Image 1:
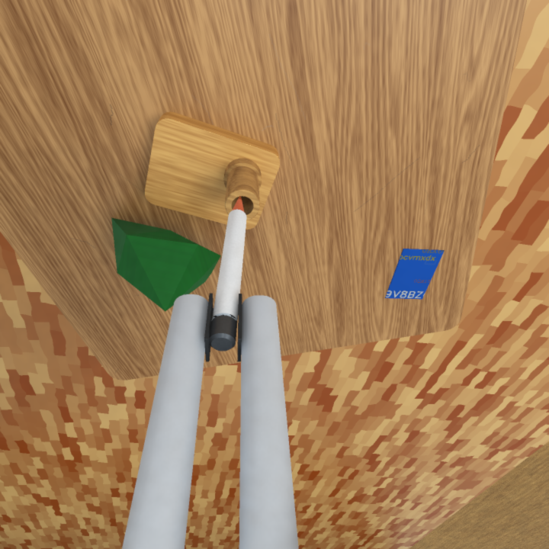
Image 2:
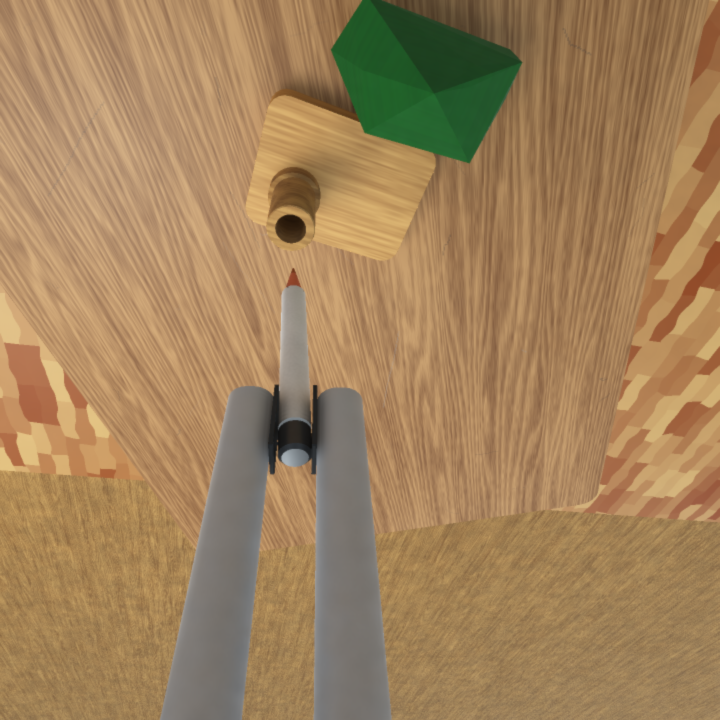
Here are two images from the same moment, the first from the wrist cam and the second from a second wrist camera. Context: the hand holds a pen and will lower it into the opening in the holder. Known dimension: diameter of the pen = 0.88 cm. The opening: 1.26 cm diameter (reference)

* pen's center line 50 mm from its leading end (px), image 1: (232, 254)

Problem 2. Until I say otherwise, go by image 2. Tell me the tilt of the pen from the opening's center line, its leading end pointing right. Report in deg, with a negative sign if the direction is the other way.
-3

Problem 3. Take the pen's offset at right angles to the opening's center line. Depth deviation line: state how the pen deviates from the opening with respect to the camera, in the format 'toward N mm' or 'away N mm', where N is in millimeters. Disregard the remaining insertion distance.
away 11.8 mm

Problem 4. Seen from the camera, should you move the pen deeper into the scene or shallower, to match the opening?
Shallower
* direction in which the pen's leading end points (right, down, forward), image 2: [-0.10, -0.62, 0.78]
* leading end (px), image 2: (293, 269)
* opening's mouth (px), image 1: (242, 206)
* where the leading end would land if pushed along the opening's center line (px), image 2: (294, 255)
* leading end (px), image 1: (240, 196)
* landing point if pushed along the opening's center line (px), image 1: (240, 186)
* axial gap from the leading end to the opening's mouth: 11.4 mm
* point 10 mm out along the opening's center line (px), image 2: (289, 240)
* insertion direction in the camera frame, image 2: [-0.05, -0.63, 0.78]

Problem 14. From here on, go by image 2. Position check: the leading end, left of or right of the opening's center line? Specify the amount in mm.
right, 2.7 mm

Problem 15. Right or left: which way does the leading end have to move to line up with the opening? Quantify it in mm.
left, 2.7 mm
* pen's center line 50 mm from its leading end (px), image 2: (294, 342)
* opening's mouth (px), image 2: (290, 229)

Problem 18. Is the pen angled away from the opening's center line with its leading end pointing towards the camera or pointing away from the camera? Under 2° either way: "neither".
neither

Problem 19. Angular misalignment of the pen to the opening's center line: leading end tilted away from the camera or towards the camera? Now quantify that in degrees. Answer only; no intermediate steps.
away, 1°

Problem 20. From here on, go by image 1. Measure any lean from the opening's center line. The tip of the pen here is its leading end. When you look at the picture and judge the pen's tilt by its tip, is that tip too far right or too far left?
The tip is too far right.

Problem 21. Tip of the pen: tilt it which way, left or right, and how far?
3° to the left
